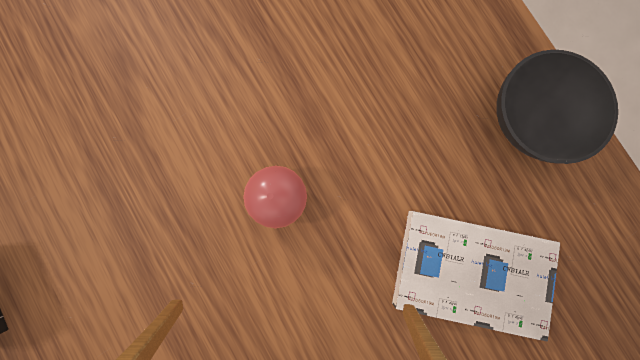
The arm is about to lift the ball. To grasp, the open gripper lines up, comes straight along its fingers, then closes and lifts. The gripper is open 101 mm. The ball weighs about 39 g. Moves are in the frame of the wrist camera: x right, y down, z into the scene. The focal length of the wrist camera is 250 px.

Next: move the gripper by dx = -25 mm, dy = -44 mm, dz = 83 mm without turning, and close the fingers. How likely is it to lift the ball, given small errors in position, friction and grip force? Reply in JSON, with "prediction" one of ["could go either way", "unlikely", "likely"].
{"prediction": "likely"}
